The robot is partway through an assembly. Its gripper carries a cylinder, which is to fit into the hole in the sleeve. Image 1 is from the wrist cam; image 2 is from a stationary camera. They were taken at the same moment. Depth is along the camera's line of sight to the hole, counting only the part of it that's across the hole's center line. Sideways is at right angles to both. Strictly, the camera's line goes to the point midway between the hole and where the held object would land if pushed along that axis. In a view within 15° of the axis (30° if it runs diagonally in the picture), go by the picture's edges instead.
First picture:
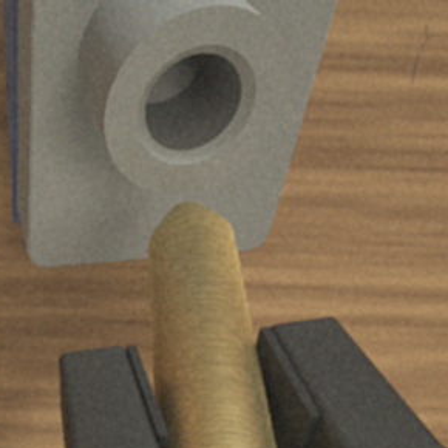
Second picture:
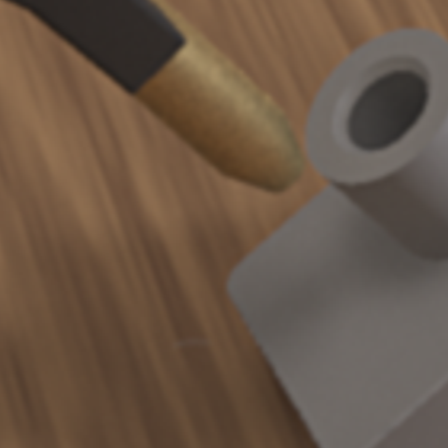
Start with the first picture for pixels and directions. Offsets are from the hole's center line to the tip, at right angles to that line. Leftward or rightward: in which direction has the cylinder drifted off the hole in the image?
Leftward

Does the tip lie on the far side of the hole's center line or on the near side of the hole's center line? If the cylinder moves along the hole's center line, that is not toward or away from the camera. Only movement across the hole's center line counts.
far side
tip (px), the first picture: (187, 220)
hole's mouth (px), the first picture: (195, 108)
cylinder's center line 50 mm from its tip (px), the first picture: (210, 412)
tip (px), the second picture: (287, 174)
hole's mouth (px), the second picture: (381, 104)
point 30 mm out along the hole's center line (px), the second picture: (276, 4)
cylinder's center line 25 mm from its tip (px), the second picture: (184, 81)
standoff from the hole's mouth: 3.1 mm
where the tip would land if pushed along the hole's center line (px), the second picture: (298, 183)
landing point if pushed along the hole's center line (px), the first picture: (182, 212)

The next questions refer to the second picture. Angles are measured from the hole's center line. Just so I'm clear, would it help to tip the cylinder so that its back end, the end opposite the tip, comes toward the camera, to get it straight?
Yes
